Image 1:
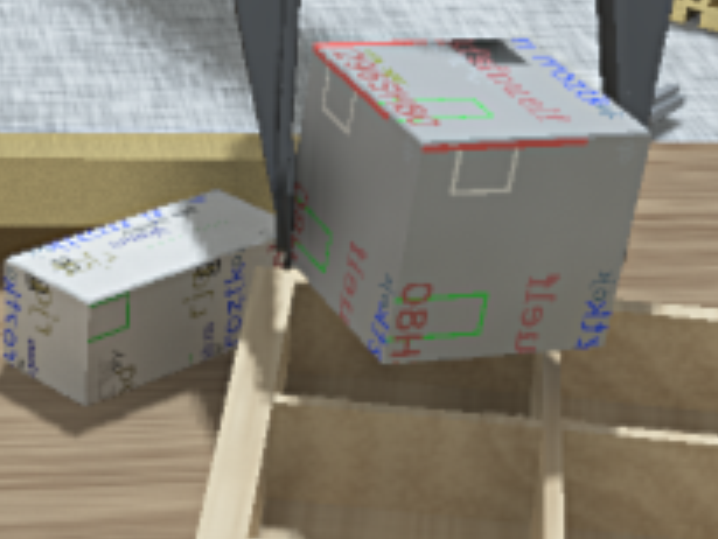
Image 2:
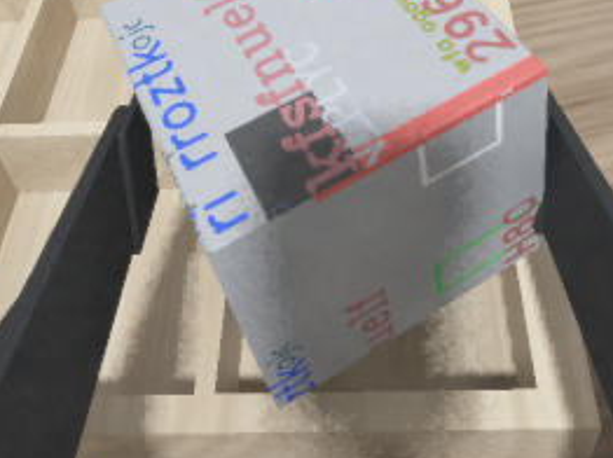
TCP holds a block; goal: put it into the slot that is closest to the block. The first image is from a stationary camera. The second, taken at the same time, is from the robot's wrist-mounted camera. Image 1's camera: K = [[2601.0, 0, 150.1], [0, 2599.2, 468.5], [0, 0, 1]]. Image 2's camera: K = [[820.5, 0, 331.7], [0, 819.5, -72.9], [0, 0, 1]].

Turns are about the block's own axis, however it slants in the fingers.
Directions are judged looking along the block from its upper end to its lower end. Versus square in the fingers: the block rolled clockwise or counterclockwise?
counterclockwise

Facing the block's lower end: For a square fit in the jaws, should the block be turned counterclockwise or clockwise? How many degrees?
counterclockwise, 25.7 degrees
